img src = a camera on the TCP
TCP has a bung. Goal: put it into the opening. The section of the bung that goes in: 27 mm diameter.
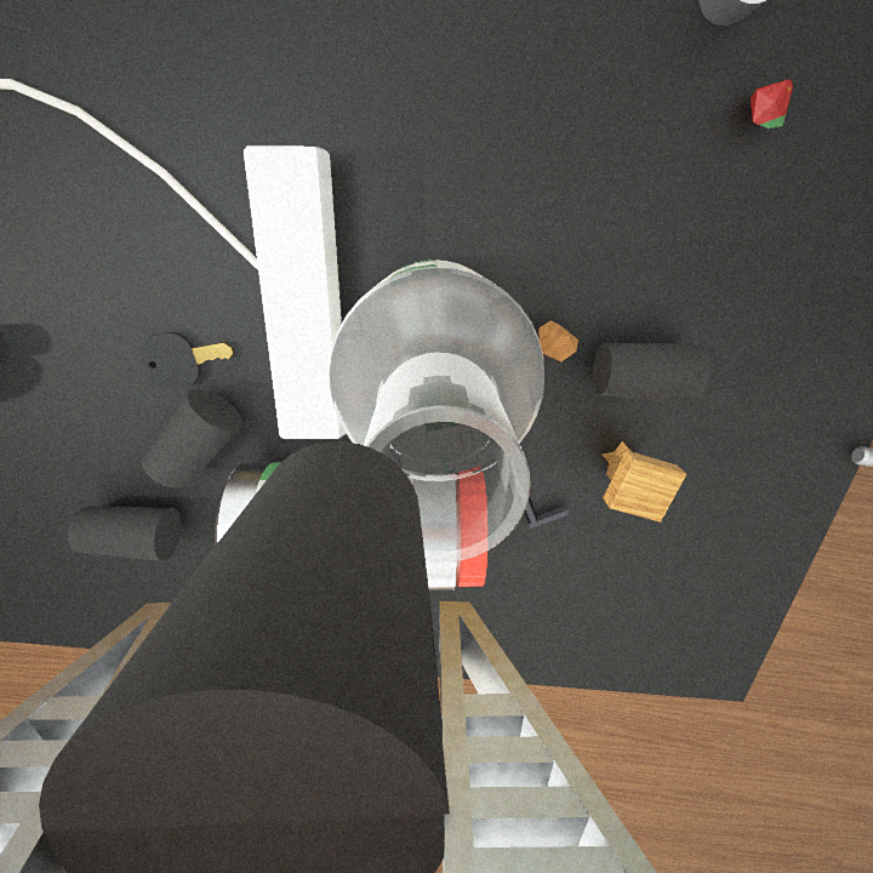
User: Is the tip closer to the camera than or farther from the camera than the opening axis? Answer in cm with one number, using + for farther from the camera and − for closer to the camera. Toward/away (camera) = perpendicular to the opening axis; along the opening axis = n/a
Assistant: -0.1
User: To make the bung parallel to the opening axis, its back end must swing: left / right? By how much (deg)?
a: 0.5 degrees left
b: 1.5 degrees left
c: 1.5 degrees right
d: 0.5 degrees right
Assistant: b
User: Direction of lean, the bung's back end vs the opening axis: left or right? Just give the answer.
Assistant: Right
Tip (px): (341, 513)
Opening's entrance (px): (442, 490)
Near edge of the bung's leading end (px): (347, 442)
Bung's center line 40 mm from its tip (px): (270, 768)
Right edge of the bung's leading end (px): (418, 521)
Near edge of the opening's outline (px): (453, 422)
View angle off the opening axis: 28.1 degrees
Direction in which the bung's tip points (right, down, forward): [-0.04, -0.37, 0.93]
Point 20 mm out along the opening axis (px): (445, 552)
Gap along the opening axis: 1.5 cm
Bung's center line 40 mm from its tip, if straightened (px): (257, 769)
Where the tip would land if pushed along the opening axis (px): (355, 472)
